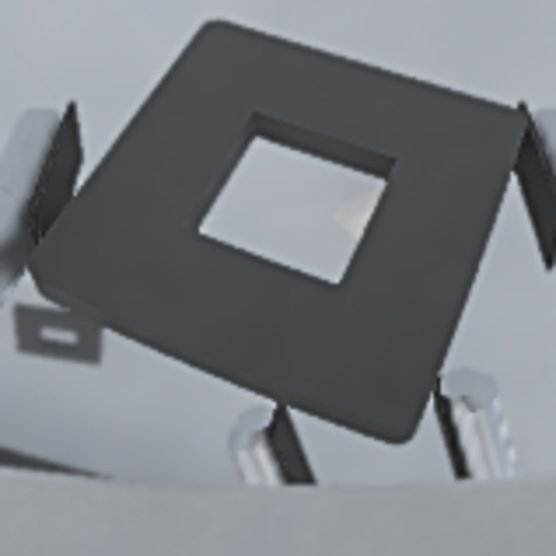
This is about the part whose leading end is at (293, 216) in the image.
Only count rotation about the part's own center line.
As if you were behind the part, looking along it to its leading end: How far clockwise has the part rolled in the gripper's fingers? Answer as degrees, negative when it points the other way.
24
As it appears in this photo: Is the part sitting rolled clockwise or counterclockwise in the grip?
Clockwise
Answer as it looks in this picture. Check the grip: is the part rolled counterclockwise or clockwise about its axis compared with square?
Clockwise
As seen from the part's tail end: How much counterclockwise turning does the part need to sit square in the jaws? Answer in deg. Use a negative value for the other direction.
24
